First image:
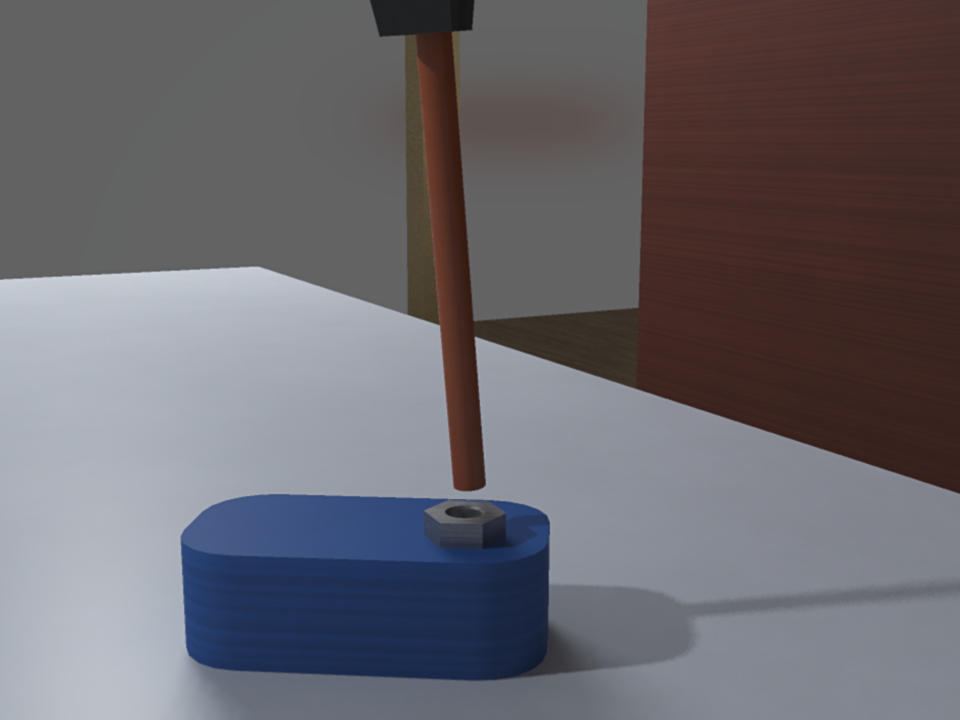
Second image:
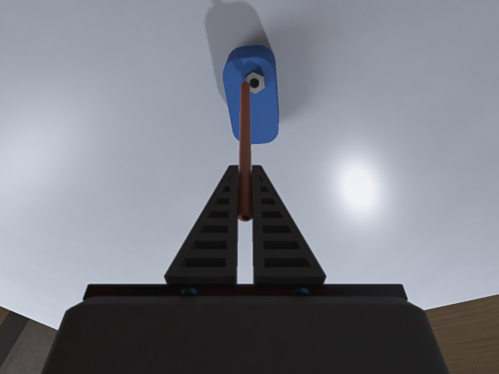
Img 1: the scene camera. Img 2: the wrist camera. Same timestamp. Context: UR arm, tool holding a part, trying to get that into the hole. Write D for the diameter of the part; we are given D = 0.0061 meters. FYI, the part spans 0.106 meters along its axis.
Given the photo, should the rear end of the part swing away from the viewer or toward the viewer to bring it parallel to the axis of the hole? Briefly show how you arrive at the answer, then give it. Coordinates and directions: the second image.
If it were straight, the part would be seen about 27° from end-on
It's seen about 29° from end-on
Its rear end leans 29 - 27 = 2° away from the viewer, so its tip points toward the viewer
=> toward

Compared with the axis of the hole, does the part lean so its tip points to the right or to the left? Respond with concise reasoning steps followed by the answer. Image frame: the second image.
Tip at (245, 85)
50 mm back along its center line: (245, 133)
If it were straight, that would be at (235, 128)
The difference has a component of 10.3 px to the right
At about 1.89 px/mm, that's 10.3 / 1.89 = 5.4 mm
Its rear end leans asin(5.4 / 50) = 6° that way, so its tip points to the left
=> left

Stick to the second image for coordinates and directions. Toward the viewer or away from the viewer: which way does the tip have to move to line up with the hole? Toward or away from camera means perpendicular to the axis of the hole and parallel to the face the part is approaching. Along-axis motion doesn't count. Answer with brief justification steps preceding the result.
The second image: tip at (245, 85), hole at (254, 83)
The first image: tip at (469, 485), hole at (464, 511)
Let g be the gap along the axis, d the offset away from the second image's camera, and s the offset to the right in the second image
s ≈ -5.4 mm
In the second image it looks 2.5 mm out along the axis: 0.44 g + 0.9 d + 0.03 s = 2.5
In the first image it looks 4.8 mm out along the axis: 0.95 g + 0.13 d - 0.29 s = 4.8
Solving: g = 3.2 mm, d = 1.4 mm
=> toward
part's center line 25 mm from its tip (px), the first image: (459, 354)
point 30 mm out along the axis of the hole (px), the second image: (250, 106)
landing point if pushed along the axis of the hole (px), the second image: (245, 83)
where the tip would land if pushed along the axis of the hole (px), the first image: (469, 502)

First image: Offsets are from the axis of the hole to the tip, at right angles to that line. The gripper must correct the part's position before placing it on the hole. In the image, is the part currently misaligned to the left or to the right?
To the right

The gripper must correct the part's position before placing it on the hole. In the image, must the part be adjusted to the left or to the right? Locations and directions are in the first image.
To the left
